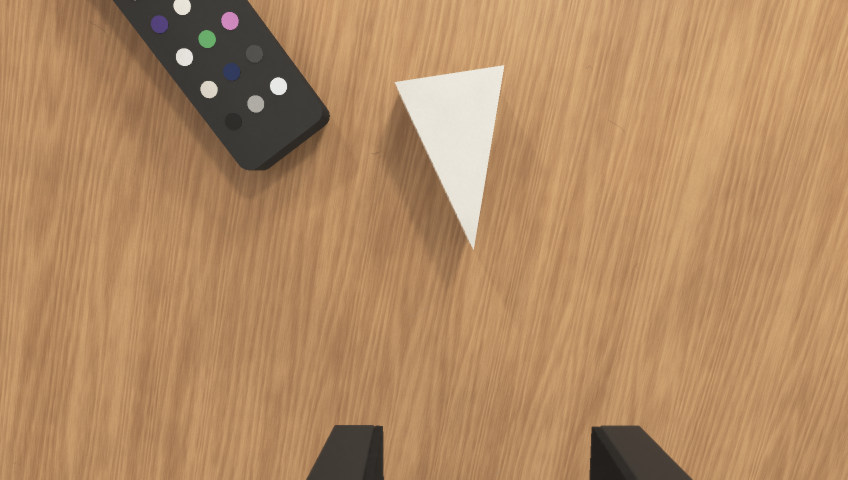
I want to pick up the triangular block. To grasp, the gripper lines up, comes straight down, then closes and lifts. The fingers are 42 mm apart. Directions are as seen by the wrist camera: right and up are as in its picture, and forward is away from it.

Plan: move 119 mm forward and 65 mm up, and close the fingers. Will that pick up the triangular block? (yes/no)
yes
